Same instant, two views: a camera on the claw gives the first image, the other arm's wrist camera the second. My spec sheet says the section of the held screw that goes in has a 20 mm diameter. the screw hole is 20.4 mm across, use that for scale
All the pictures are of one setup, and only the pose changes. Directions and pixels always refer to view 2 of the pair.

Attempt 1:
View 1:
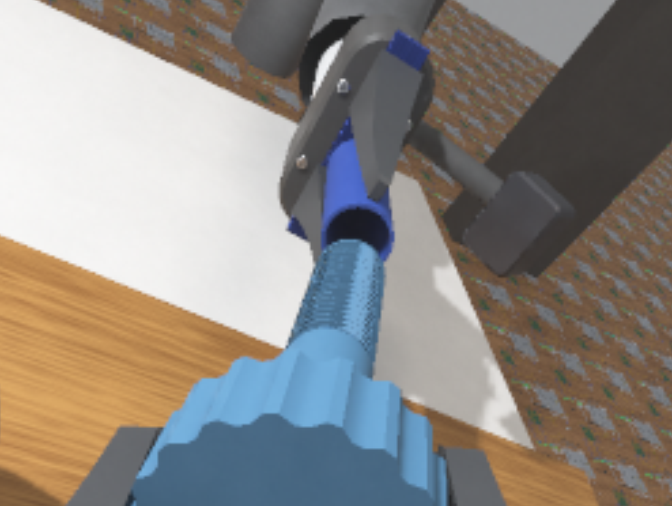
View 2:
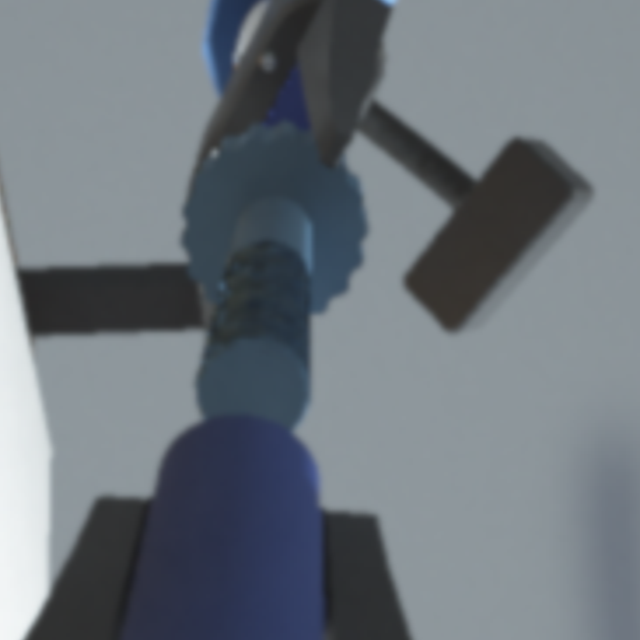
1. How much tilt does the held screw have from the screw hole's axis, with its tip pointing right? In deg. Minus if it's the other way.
-1

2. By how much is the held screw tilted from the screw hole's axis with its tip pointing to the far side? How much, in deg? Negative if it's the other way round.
-6

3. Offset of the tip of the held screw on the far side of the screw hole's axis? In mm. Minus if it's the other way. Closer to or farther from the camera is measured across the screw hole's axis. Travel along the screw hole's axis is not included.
3

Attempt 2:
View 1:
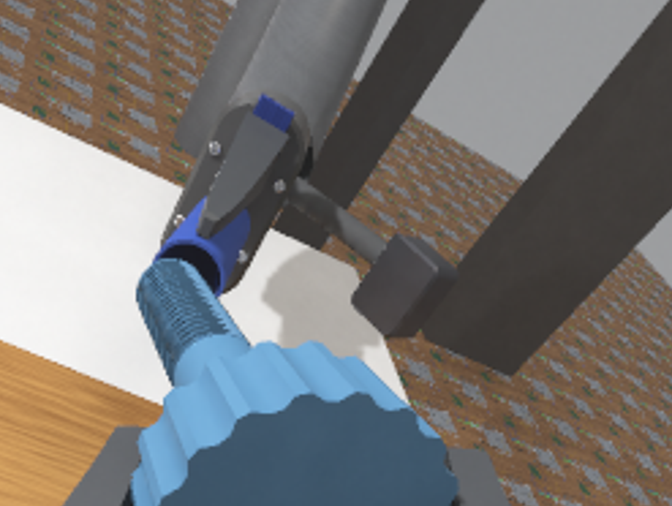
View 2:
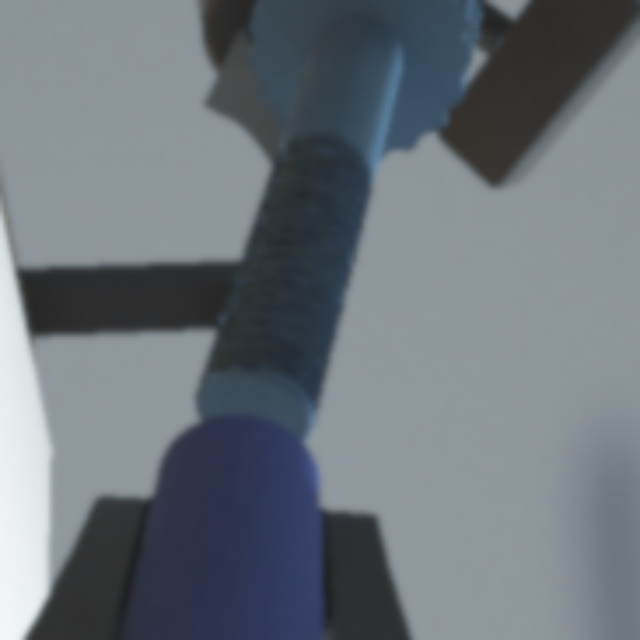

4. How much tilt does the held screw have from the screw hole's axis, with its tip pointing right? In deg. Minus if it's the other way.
-9

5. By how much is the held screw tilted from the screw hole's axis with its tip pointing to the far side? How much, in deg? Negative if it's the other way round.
19

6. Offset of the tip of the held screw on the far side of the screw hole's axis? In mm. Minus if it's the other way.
2

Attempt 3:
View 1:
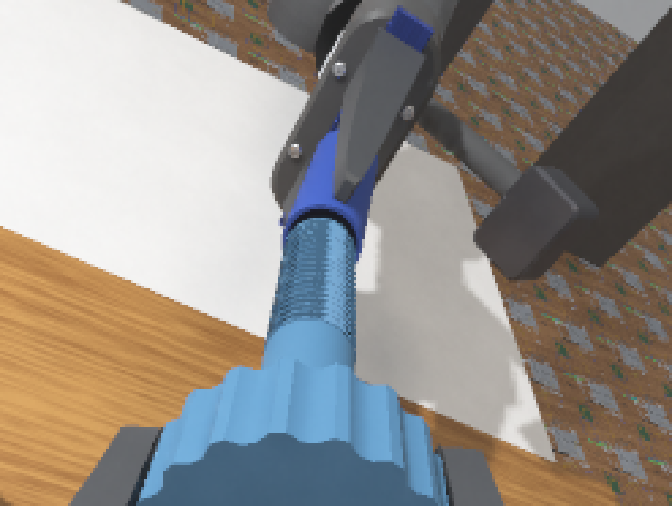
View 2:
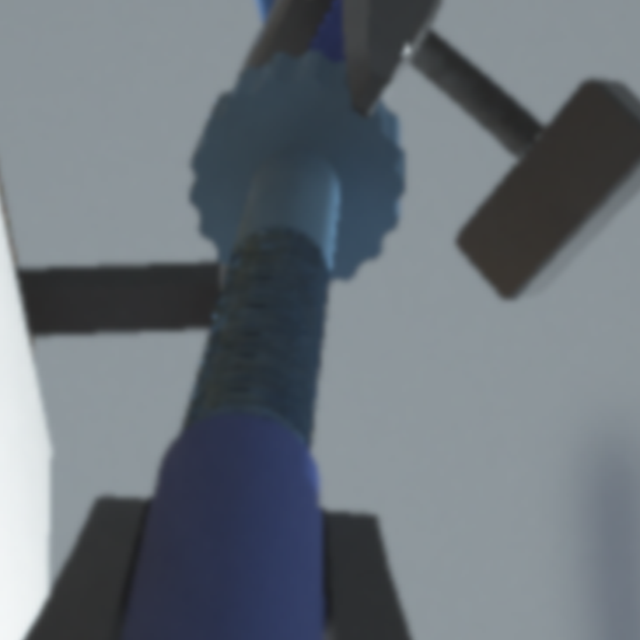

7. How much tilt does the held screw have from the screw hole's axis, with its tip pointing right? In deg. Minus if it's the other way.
-3

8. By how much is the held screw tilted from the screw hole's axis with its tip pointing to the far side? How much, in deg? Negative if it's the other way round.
4

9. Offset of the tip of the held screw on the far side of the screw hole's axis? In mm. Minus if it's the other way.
0

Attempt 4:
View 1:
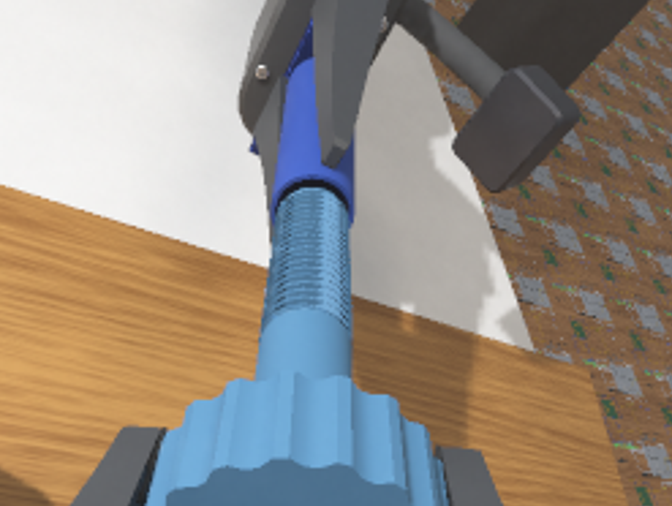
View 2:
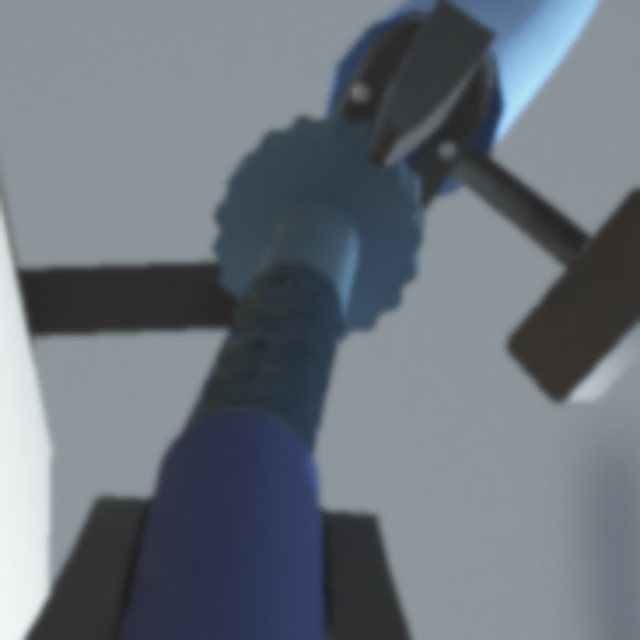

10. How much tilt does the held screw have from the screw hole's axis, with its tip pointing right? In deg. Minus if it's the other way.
-7

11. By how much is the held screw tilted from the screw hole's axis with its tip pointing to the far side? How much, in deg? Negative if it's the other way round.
-2

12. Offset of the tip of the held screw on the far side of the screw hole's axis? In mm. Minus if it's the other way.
0
